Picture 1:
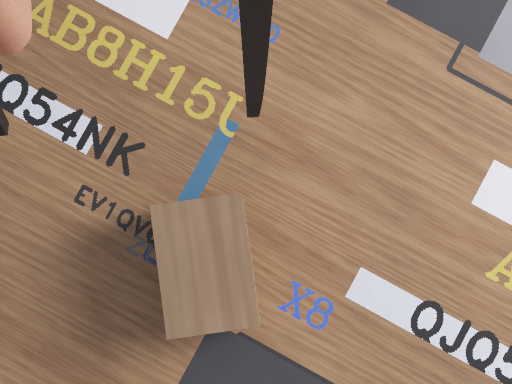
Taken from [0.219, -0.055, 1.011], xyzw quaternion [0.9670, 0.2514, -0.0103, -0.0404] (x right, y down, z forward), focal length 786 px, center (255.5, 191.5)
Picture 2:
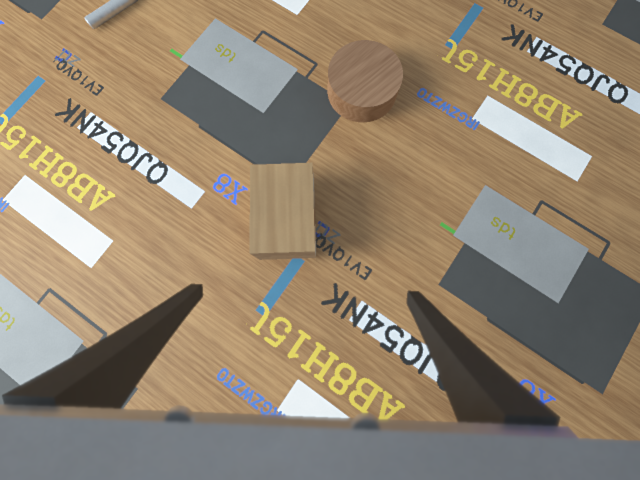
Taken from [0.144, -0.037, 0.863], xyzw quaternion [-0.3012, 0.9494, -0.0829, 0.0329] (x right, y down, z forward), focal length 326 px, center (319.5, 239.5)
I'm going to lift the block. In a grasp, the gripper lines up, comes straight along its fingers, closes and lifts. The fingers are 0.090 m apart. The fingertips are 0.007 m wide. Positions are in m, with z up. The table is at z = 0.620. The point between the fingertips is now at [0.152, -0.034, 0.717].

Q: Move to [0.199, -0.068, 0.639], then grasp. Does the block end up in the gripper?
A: Yes

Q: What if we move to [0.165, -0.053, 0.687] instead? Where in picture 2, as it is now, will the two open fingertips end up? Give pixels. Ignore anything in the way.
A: [227, 249] and [392, 254]

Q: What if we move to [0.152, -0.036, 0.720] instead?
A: [202, 286] and [410, 293]

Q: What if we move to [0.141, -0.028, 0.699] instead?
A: [226, 314] and [410, 320]

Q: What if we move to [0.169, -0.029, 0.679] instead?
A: [198, 281] and [359, 286]
